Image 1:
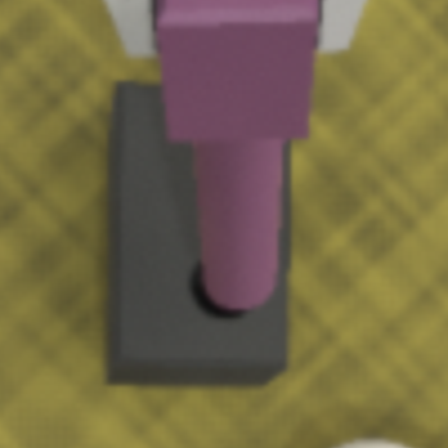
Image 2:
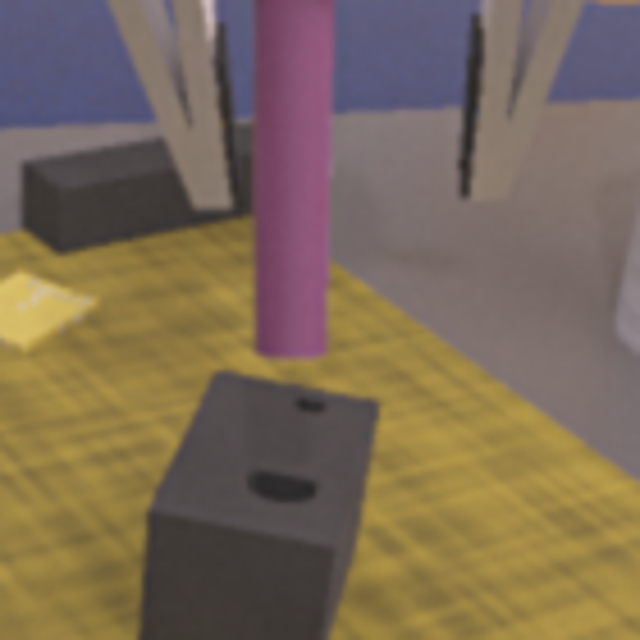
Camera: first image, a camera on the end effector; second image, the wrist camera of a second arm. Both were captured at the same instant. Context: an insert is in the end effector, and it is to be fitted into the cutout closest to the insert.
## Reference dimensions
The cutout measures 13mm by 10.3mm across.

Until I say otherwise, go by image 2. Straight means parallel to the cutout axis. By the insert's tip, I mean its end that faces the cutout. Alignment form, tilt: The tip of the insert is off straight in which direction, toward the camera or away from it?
The tip is off straight by 14° toward the camera.
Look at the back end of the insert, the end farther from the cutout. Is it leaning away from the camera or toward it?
Away
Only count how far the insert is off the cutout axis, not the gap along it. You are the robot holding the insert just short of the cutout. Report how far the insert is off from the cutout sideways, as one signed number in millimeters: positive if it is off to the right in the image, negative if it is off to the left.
-2 mm
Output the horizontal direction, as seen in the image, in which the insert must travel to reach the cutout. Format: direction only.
right
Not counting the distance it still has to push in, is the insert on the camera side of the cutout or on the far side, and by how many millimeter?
On the camera side, 4 mm.
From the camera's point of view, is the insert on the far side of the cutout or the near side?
The near side
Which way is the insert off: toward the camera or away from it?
Toward the camera, 4 mm.
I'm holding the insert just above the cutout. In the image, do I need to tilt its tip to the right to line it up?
No
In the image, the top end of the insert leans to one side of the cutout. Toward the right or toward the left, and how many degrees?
Toward the left, 7°
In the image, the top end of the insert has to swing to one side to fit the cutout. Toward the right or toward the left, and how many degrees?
Toward the right, 7°
